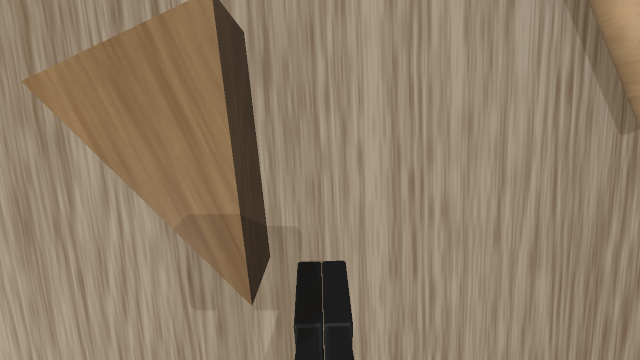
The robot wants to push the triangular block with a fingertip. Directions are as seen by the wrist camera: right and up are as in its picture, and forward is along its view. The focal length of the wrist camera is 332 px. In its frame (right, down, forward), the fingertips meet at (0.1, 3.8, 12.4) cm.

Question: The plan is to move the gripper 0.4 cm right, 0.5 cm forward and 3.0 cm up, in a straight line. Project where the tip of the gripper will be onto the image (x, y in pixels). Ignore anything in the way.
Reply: (333, 201)

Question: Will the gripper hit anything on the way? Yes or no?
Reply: No

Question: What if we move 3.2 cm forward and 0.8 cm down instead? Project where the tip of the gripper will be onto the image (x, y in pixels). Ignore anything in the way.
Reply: (321, 277)

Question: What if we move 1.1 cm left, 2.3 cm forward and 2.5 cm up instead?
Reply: (296, 209)
